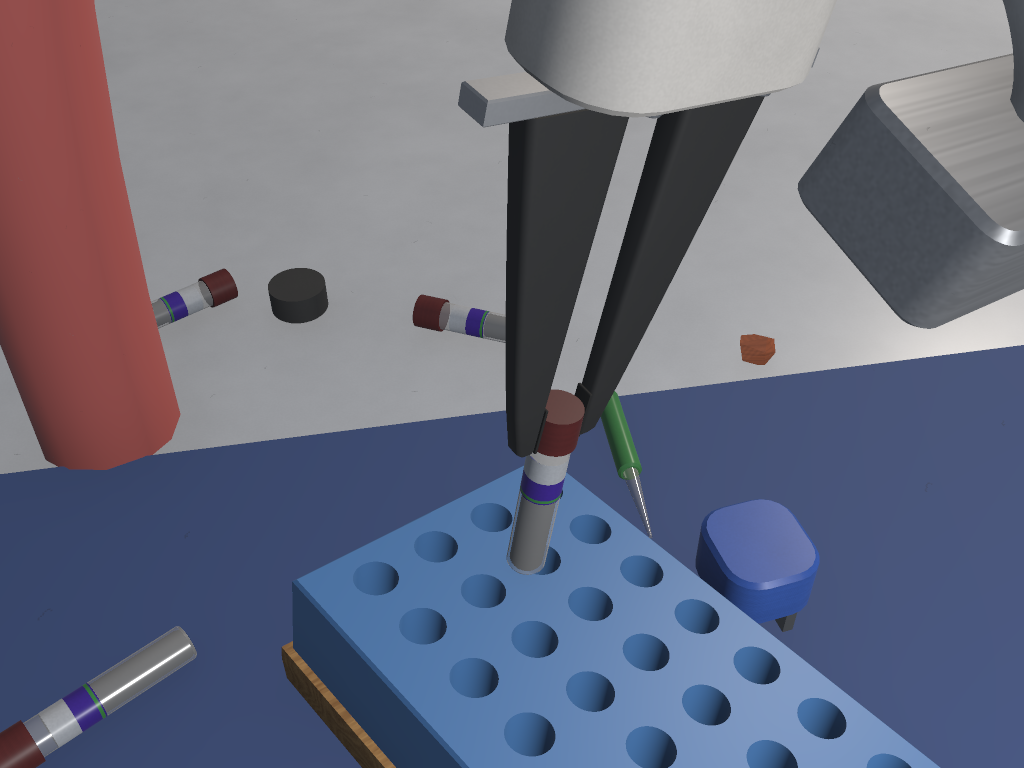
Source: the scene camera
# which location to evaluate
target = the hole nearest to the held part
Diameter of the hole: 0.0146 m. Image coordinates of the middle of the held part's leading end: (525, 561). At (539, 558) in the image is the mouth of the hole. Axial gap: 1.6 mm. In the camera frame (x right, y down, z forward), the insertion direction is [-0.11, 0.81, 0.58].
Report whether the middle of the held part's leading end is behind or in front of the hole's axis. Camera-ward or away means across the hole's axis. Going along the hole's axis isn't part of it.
In front
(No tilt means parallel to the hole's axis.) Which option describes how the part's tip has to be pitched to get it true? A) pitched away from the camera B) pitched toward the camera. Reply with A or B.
B
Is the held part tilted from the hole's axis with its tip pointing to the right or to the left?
Left
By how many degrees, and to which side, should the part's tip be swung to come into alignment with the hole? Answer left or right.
2 degrees, right
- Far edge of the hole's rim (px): (541, 543)
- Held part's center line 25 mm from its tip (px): (536, 508)
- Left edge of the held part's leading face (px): (508, 557)
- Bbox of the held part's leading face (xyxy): [508, 547, 542, 574]
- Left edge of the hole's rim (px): (517, 555)
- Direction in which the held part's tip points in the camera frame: [-0.14, 0.76, 0.63]
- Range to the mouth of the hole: 36.3 cm
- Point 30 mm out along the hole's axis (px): (550, 491)
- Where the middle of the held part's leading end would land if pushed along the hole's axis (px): (524, 564)
